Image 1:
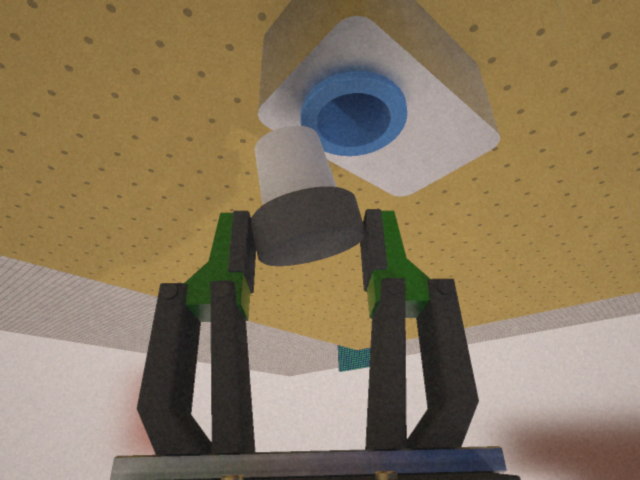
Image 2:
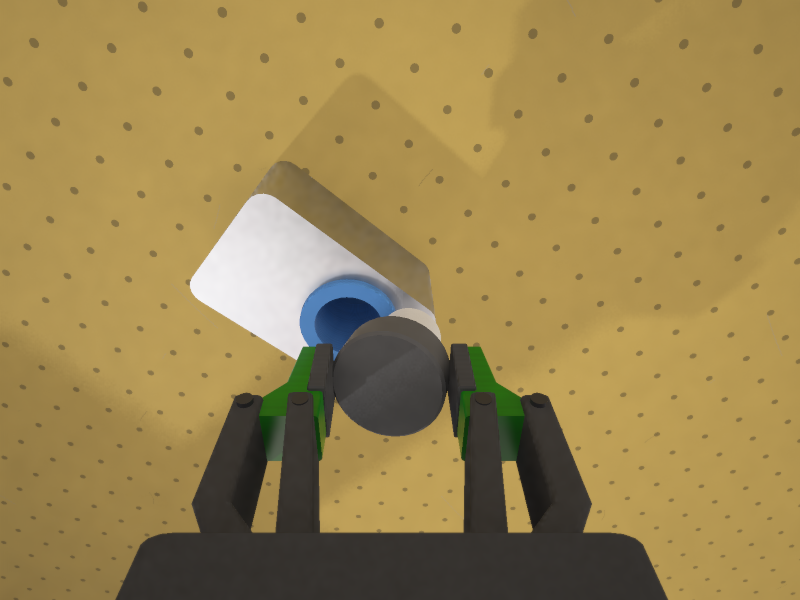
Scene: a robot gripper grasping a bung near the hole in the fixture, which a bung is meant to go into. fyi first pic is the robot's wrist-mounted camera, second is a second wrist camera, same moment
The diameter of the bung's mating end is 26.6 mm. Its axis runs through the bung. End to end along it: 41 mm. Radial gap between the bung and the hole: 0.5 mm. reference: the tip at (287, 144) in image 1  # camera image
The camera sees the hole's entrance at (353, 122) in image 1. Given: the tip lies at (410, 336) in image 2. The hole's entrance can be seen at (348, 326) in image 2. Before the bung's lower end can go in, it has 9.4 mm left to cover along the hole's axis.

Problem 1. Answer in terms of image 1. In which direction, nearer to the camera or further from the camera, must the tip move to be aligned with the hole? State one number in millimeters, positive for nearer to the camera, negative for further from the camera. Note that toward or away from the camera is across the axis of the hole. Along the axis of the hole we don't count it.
0.6

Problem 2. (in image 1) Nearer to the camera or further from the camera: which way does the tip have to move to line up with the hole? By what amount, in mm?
0.6 mm nearer

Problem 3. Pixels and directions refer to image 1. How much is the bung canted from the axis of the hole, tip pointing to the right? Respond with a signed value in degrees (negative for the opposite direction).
-12.2

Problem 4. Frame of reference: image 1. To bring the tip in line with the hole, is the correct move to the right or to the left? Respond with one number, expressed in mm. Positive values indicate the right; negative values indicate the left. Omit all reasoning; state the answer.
24.8

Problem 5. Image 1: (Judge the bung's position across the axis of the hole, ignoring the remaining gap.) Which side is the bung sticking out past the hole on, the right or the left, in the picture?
left

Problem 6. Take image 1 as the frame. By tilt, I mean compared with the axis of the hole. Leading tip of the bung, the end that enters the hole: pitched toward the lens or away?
Toward the lens

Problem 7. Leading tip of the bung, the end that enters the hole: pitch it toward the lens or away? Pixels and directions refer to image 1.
Away

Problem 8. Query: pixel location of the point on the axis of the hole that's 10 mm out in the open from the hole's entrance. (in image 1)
(355, 142)

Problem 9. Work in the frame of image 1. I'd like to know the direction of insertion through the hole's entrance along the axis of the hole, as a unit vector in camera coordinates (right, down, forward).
[-0.02, -0.88, 0.47]

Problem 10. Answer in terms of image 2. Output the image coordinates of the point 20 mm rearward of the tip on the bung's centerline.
(399, 358)

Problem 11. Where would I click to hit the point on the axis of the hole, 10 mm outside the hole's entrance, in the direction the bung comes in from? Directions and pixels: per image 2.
(346, 340)

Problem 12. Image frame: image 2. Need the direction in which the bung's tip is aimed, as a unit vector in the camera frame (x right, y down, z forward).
[0.22, -0.32, 0.92]

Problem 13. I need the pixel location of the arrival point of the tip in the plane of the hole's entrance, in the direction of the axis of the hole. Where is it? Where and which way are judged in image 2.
(409, 323)

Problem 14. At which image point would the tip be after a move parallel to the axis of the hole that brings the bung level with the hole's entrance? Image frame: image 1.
(287, 125)
